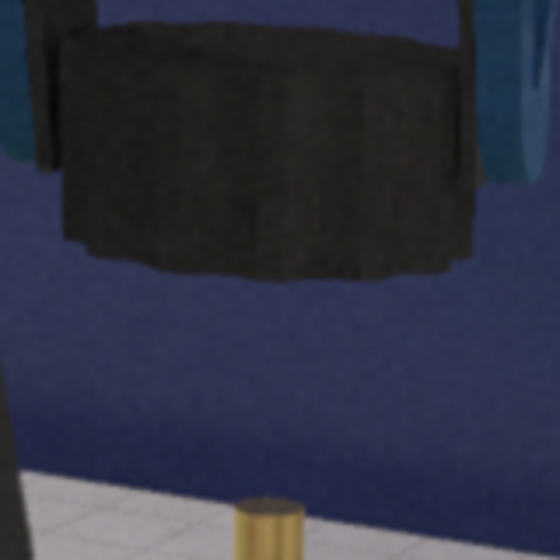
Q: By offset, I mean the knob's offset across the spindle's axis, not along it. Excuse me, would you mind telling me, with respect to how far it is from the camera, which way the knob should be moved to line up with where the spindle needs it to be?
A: Nearer the camera
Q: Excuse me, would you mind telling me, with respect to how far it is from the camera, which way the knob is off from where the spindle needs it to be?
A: Too far from the camera
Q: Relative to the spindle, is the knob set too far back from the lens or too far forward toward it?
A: Too far back from the lens, 2.8 mm.
